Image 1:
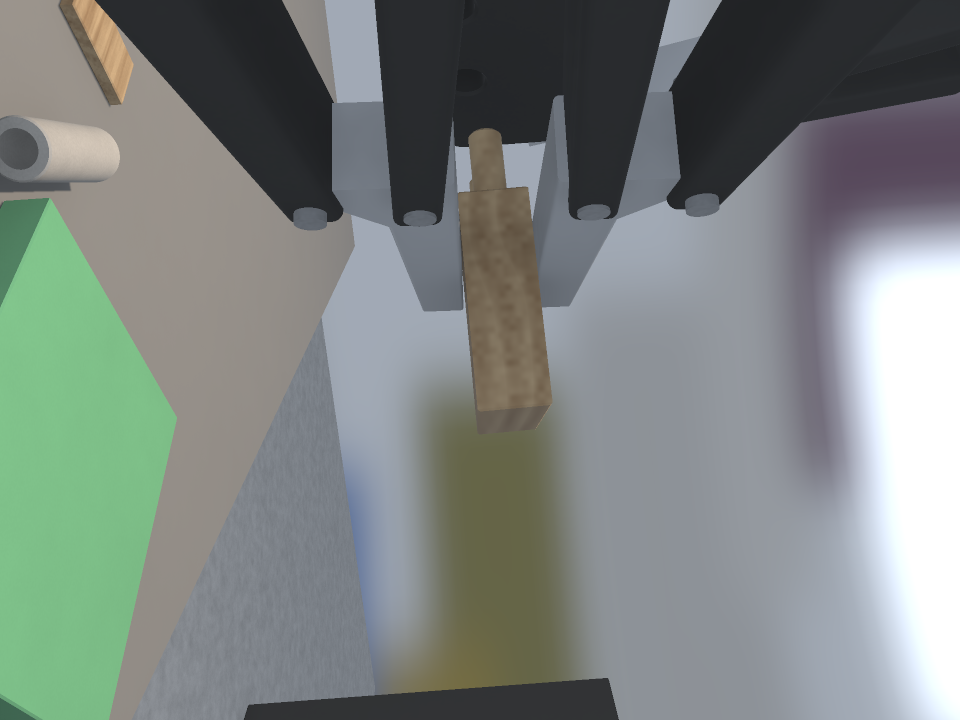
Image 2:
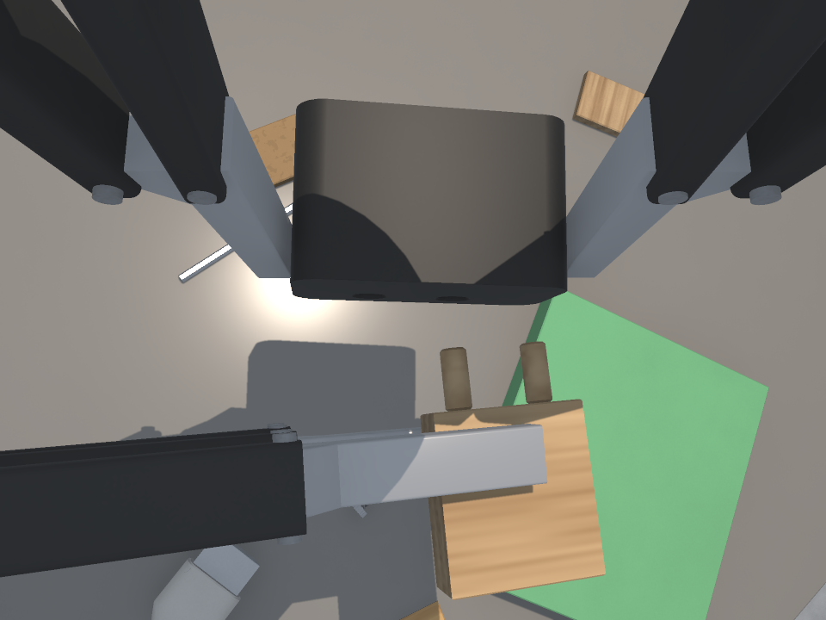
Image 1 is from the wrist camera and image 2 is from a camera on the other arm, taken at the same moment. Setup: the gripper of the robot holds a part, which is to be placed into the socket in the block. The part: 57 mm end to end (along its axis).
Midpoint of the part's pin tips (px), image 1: (483, 158)
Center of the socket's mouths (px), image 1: (460, 48)
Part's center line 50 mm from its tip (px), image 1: (507, 388)
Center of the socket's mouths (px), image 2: (411, 297)
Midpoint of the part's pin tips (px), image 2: (492, 345)
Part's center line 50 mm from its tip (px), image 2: (517, 553)
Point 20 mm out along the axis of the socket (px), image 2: (410, 377)
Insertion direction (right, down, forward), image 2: [0.01, -0.99, 0.13]
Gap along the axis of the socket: 11.9 mm
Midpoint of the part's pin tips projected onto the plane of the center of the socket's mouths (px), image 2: (492, 298)
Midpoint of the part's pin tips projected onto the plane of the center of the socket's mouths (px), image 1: (482, 110)

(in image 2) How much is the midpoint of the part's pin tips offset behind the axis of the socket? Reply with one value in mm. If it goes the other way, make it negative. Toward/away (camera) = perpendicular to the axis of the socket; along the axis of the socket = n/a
1.6

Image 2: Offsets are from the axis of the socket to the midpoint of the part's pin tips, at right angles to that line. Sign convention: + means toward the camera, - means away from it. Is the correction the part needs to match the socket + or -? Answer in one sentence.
The correction is +.

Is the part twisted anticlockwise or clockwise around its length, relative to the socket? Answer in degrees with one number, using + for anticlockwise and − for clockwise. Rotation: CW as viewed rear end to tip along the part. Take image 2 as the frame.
-4.9

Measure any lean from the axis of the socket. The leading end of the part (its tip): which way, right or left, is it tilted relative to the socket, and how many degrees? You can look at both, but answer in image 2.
Left, 6.3°

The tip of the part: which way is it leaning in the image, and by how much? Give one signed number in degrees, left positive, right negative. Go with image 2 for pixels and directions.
6.3°

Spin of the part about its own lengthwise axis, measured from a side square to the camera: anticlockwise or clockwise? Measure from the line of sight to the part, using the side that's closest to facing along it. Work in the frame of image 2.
Clockwise

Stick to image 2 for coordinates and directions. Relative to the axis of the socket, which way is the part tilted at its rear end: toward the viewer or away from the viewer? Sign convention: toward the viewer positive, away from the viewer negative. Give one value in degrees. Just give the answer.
1.9

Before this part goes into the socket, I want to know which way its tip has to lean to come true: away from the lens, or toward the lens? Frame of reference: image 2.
Toward the lens

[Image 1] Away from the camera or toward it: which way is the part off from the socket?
away
